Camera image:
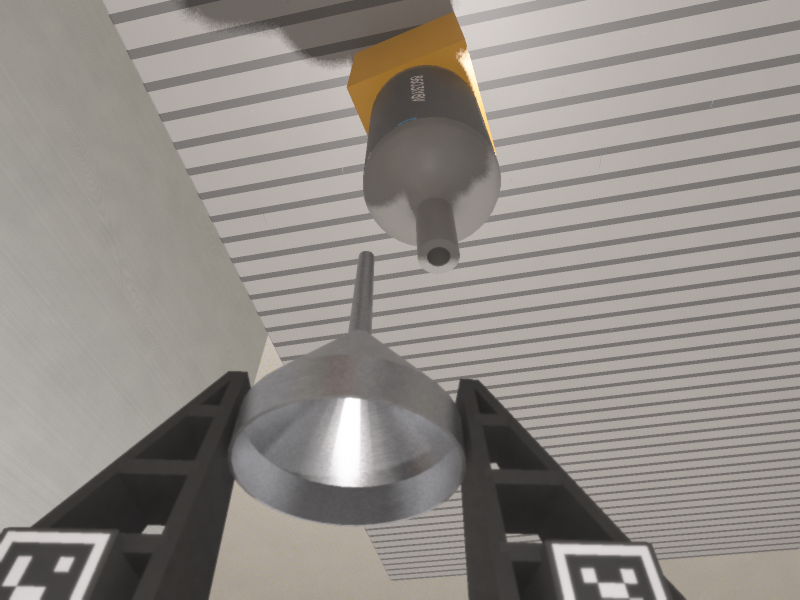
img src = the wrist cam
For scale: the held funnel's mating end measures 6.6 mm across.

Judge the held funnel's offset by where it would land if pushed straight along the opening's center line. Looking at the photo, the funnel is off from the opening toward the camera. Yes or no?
Yes

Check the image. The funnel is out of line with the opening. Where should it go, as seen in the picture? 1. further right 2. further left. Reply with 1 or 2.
1

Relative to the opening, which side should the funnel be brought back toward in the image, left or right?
Right

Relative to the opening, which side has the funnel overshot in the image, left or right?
Left
